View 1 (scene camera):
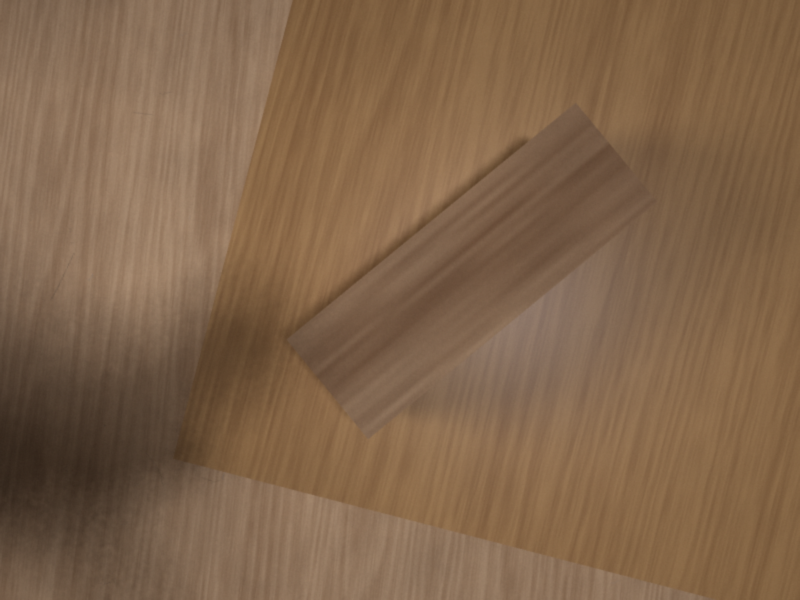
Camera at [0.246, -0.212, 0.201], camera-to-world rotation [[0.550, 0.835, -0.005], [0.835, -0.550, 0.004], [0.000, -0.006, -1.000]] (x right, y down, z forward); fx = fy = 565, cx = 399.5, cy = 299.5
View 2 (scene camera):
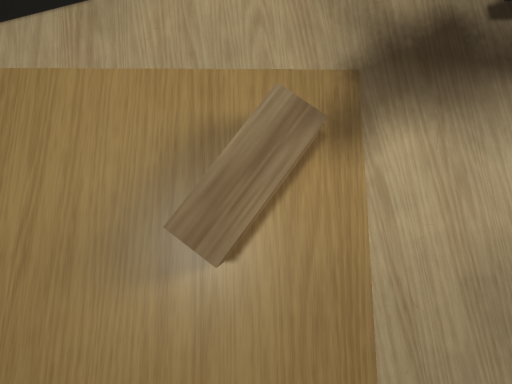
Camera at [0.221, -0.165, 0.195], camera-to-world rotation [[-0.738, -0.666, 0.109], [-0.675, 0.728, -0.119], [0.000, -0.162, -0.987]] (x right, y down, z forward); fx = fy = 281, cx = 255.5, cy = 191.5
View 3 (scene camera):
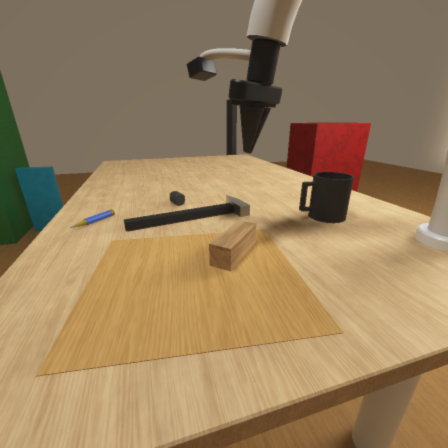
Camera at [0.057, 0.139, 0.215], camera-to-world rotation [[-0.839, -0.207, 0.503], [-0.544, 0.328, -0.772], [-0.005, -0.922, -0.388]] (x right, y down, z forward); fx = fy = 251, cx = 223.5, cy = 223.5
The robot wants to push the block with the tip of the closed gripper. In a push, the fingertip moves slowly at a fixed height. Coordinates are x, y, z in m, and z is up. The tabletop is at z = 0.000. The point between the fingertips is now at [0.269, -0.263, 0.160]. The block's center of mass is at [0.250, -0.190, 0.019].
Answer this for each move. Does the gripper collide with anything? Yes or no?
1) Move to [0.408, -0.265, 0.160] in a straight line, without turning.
No
